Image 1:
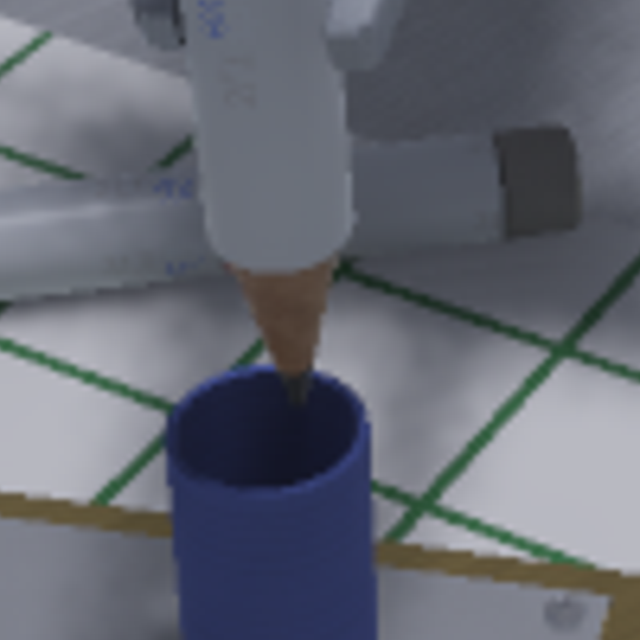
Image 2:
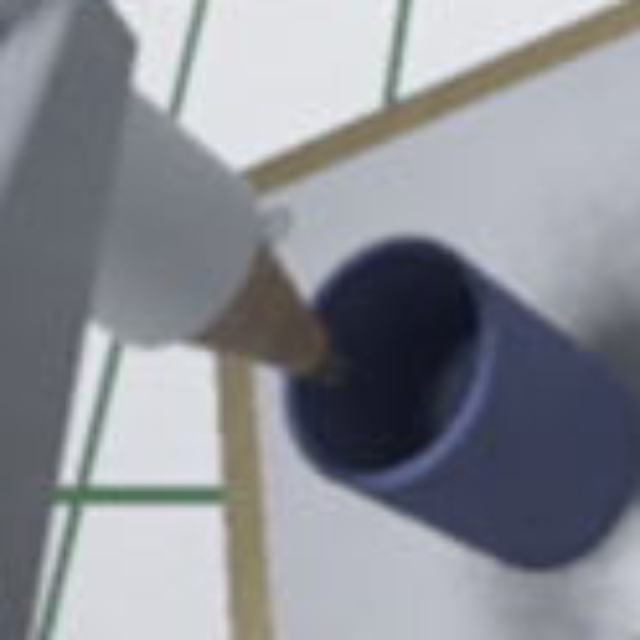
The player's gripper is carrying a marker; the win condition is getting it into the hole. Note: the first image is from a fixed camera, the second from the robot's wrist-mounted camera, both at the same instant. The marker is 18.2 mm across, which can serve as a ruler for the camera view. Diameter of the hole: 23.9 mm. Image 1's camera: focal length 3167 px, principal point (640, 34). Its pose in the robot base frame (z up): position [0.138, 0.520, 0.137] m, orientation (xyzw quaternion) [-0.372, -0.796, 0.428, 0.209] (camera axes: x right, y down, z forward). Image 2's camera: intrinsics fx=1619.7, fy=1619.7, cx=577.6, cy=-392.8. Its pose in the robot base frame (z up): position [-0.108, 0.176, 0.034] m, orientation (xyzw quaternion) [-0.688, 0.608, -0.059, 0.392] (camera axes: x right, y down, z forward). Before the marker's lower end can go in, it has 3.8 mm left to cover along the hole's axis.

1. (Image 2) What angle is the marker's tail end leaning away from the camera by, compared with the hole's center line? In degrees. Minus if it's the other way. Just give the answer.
3.6

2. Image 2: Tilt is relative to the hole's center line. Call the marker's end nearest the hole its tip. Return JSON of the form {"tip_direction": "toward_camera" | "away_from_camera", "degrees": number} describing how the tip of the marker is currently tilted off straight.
{"tip_direction": "toward_camera", "degrees": 3.6}

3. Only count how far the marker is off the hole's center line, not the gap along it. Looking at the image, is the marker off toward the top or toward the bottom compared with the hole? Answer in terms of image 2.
It's off toward the bottom of the image.

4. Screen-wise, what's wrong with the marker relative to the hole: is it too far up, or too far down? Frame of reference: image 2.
It's too far down on the screen.

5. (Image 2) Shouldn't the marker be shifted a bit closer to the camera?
Yes

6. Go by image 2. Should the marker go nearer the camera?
Yes

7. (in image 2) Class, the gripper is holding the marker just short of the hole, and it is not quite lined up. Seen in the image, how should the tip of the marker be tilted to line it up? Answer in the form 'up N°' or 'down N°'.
up 3.9°

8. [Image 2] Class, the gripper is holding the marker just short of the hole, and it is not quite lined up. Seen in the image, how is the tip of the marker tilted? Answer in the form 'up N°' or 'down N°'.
down 3.9°
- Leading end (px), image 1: (298, 401)
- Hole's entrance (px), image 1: (267, 429)
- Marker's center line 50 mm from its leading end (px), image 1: (268, 105)
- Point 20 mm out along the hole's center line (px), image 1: (259, 307)
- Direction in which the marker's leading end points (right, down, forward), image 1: [0.00, 0.78, 0.62]
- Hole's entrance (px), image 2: (385, 356)
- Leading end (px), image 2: (339, 375)
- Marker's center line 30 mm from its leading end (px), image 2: (185, 258)
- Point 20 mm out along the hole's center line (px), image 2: (292, 298)
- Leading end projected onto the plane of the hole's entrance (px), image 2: (356, 385)
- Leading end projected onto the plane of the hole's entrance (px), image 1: (299, 424)
